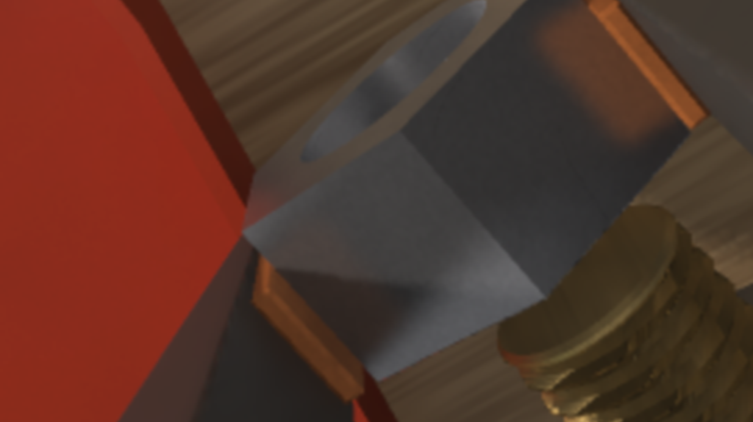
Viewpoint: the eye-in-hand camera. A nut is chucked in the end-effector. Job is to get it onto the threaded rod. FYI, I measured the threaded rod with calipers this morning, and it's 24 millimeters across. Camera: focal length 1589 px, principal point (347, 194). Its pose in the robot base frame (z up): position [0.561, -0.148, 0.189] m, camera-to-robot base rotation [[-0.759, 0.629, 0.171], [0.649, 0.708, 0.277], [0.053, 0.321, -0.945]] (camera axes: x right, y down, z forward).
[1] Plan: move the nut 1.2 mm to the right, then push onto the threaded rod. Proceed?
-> No. Tilt the nut's rear end 4.6 deg toward the viewer, pivoting on its leading end. Then make that move, and slide it straight on.
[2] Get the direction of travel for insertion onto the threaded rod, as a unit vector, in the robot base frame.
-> [0.00, 1.00, 0.00]
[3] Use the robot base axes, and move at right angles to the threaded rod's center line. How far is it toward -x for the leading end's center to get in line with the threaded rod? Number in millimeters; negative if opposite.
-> 1.1
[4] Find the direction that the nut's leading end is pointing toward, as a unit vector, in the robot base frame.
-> [0.00, 1.00, 0.08]
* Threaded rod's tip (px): (579, 278)
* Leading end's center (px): (520, 228)
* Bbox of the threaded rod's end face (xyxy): [497, 204, 665, 355]
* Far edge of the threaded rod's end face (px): (553, 248)
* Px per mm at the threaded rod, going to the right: 9.6
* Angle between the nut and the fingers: 90.0 deg
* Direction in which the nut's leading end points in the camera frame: [0.65, 0.73, 0.20]
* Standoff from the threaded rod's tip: 8.7 mm
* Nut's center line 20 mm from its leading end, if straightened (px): (395, 86)
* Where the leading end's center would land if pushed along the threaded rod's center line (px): (572, 287)
